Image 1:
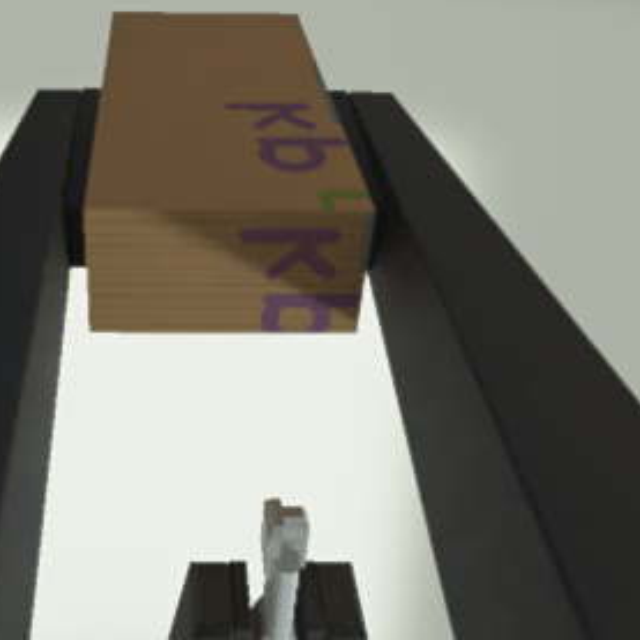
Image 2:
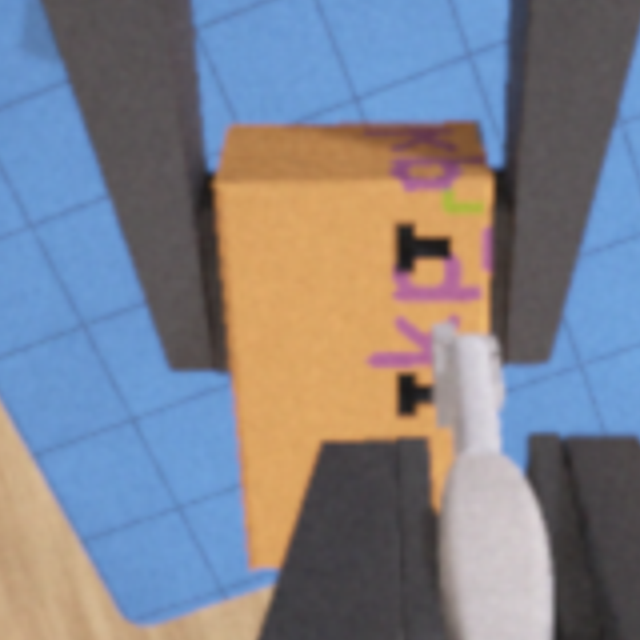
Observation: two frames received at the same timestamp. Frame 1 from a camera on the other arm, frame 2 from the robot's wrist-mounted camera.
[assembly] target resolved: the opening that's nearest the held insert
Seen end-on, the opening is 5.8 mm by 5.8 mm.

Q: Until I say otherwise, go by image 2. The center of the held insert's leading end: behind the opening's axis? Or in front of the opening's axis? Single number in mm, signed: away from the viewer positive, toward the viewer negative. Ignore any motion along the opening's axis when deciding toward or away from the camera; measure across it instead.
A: -5

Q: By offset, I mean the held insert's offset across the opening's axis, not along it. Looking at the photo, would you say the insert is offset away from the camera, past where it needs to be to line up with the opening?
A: No

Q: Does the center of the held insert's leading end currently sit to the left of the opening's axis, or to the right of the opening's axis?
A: Right

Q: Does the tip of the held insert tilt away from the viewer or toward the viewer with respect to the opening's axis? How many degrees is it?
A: 0°
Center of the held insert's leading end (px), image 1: (288, 511)
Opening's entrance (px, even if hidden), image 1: (280, 292)
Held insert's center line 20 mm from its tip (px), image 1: (276, 615)
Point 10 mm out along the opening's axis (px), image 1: (274, 360)
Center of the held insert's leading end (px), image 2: (463, 341)
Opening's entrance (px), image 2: (423, 248)
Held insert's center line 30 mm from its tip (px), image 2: (490, 579)
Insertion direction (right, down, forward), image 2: [-0.02, -0.54, 0.84]
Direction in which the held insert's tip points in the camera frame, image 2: [-0.02, -0.54, 0.84]
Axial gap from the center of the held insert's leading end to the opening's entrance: 28 mm
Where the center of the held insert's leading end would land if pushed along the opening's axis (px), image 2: (445, 196)
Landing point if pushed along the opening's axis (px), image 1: (309, 329)

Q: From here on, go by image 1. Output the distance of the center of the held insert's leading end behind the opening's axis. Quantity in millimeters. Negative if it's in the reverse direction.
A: -5

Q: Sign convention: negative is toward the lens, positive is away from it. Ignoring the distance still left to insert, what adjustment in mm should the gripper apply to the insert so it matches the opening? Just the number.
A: 5
